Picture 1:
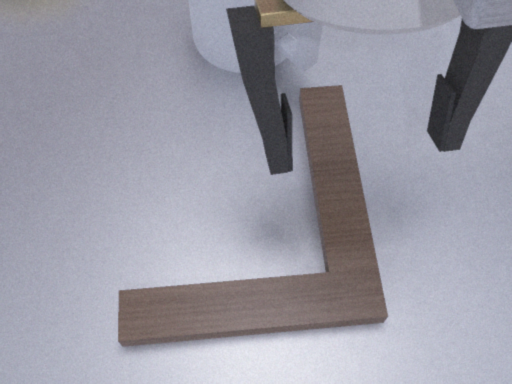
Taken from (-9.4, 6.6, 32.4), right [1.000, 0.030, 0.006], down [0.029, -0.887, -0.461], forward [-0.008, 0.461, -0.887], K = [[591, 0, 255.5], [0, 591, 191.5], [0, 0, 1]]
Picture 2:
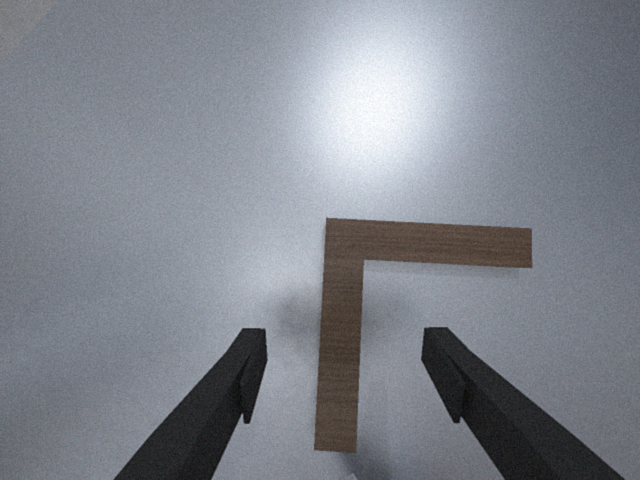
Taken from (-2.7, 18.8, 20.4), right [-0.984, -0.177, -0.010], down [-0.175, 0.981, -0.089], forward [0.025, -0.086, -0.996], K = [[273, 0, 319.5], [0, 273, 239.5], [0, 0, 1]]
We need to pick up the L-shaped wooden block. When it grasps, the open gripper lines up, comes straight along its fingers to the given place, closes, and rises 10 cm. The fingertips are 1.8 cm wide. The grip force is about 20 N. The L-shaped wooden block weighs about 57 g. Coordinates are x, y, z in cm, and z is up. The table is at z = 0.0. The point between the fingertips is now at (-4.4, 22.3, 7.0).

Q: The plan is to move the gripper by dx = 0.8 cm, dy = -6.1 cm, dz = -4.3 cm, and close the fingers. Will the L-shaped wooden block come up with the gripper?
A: No

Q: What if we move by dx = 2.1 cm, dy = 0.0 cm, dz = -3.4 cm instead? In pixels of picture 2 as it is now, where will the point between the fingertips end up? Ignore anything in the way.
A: (305, 321)

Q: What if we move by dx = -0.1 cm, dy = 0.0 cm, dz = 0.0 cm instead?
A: (346, 344)
